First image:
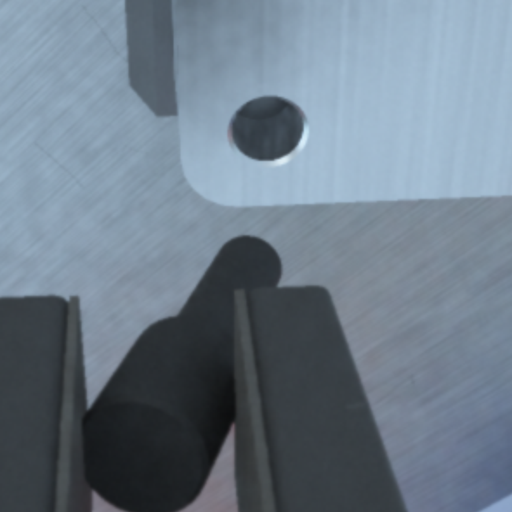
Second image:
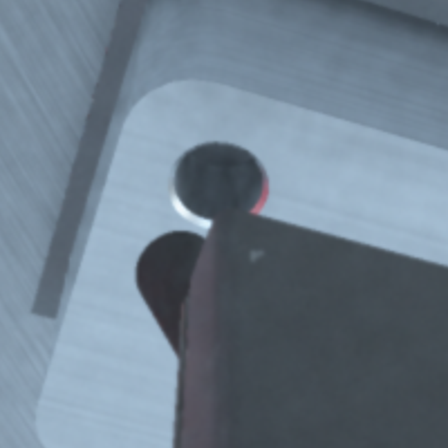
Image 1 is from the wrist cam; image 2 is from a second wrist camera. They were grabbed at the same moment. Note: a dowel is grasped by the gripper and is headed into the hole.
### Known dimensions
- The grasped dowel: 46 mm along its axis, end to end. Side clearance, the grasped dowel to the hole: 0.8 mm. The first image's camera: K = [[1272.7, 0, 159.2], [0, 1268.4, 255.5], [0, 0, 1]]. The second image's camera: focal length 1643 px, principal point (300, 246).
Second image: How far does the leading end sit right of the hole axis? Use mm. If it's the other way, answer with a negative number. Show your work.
Leading end at (176, 269), hole at (218, 186)
Gap along the axis ≈ 24.6 mm
Pushed straight in, it lands at (191, 140)
Its miss has a component of 31.5 px left
Scale that way ≈ 9.5 px/mm
Offset = 31.5 / 9.5 = 3.3 mm
So: -3.3

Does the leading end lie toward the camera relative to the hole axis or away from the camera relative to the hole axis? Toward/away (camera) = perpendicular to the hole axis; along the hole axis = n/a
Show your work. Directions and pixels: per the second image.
The second image: leading end at (176, 269), hole at (218, 186)
The first image: leading end at (250, 264), hole at (268, 132)
Let g be the gap along the axis, d the offset away from the second image's camera, and s the offset to the right in the second image
s ≈ -3.3 mm
In the second image it looks 7.9 mm out along the axis: 0.5 g + 0.86 d + 0.02 s = 7.9
In the first image it looks -5.1 mm across the axis (right is positive): 1.0 d - 0.02 s = -5.1
Solving: g = 24.8 mm, d = -5.2 mm
So: toward

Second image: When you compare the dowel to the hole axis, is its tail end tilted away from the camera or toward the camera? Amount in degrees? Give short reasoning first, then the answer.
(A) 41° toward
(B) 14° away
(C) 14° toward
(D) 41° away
Leading end at (176, 269)
10 mm back along its center line: (202, 308)
If it were straight, that would be at (168, 331)
The difference has a component of 22.3 px toward the camera
At about 9.47 px/mm, that's 22.3 / 9.47 = 2.4 mm
Its tail end leans asin(2.4 / 10) = 14° that way, so its leading end points away from the camera
So: C

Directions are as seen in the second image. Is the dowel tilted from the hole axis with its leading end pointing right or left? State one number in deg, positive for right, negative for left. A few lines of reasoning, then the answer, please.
Leading end at (176, 269)
10 mm back along its center line: (202, 308)
If it were straight, that would be at (168, 331)
The difference has a component of 31.2 px right
At about 11.58 px/mm, that's 31.2 / 11.58 = 2.7 mm
Its tail end leans asin(2.7 / 10) = 16° that way, so its leading end points left
So: -16
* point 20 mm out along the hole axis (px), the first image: (283, 212)
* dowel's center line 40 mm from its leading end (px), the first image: (159, 424)
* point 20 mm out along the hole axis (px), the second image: (209, 290)
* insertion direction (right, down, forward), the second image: [0.00, -0.53, 0.85]
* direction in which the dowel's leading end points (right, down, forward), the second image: [-0.29, -0.33, 0.90]
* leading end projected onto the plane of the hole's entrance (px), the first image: (235, 161)

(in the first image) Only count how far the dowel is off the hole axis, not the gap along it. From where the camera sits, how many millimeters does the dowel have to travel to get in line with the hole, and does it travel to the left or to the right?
5.0 mm, to the right

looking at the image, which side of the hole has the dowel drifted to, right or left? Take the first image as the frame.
left
